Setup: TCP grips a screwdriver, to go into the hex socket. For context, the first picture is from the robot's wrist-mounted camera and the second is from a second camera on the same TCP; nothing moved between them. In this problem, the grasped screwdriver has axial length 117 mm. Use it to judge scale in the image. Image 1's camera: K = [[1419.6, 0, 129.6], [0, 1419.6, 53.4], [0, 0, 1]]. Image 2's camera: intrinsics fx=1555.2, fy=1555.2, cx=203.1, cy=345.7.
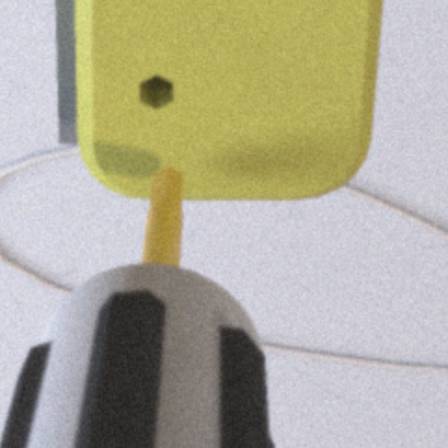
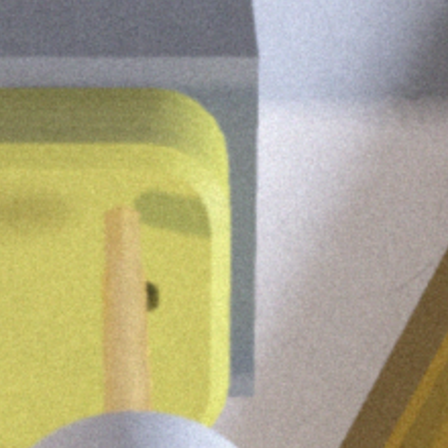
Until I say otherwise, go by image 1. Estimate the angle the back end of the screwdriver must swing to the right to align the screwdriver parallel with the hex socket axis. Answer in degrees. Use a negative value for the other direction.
+3
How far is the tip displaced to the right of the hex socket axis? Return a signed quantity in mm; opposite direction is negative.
+0.9
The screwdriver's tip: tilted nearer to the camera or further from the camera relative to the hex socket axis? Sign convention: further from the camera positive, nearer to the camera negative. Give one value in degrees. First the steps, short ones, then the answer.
If it were straight, the screwdriver would be seen about 31° from end-on
It's seen about 22° from end-on
Its back end leans 31 - 22 = 9° nearer to the camera, so its tip points further from the camera
So: +9
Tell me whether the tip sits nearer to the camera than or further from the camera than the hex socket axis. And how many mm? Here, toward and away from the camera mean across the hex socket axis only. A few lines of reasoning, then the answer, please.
Image 1: tip at (168, 180), hex socket at (156, 92)
Image 2: tip at (121, 220), hex socket at (139, 297)
Let g be the gap along the axis, d the offset away from image 1's camera, and s the offset to the right in image 1
s ≈ 0.9 mm
In image 1 it looks 9.9 mm out along the axis: 0.46 g + 0.89 d - 0.01 s = 9.9
In image 2 it looks -7.0 mm out along the axis: 0.41 g - 0.9 d + 0.14 s = -7.0
Solving: g = 3.3 mm, d = 9.4 mm
So: 9.4 mm further
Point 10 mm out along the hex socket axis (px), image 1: (158, 136)
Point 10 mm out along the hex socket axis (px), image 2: (135, 340)
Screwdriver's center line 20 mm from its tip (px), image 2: (125, 342)
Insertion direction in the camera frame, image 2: [0.00, -0.43, 0.90]
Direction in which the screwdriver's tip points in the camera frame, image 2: [-0.06, -0.57, 0.82]
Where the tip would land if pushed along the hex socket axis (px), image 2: (123, 207)
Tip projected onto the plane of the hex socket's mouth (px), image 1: (167, 165)
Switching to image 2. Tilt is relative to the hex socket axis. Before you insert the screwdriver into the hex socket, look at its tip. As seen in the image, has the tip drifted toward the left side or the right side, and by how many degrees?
The left side, 5 degrees
